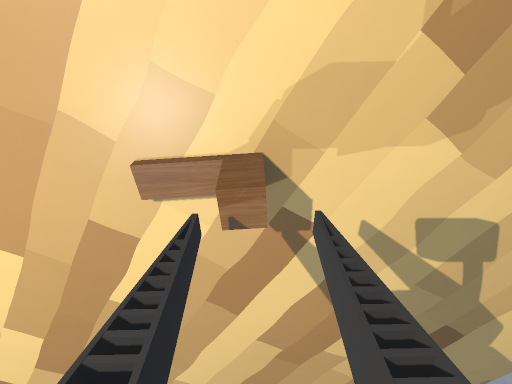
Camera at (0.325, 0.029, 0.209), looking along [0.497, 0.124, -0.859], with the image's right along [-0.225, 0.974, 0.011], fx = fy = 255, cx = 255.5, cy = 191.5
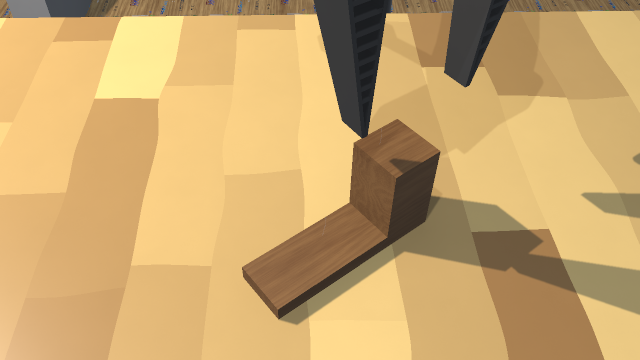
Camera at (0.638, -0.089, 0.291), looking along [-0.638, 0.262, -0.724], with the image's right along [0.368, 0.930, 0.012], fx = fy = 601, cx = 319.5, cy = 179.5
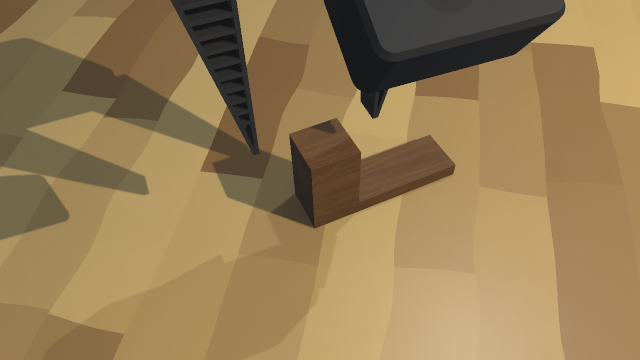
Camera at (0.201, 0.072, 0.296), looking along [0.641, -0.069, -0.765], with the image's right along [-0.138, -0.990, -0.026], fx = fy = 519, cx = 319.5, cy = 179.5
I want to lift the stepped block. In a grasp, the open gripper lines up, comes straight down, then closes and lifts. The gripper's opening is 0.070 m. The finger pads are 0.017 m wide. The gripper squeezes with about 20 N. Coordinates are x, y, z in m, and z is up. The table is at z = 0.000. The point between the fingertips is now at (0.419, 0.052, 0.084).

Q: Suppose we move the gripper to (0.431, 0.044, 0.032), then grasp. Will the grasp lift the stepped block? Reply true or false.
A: true

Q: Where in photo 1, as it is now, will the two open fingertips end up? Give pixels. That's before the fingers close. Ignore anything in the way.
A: (199, 193) and (285, 191)

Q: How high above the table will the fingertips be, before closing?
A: 0.032 m

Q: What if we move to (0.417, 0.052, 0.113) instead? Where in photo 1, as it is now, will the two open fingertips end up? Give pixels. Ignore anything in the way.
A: (190, 255) and (326, 252)

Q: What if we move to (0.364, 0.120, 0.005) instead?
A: (309, 124) and (396, 122)

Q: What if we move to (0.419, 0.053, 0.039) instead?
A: (211, 188) and (303, 186)

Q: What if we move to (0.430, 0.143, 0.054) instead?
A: (321, 231) and (410, 229)

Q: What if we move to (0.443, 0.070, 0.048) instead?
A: (226, 223) and (315, 221)

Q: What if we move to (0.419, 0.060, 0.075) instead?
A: (214, 217) and (321, 214)

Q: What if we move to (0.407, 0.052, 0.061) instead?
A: (208, 188) and (312, 186)

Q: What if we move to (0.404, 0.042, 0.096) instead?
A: (181, 212) and (310, 209)
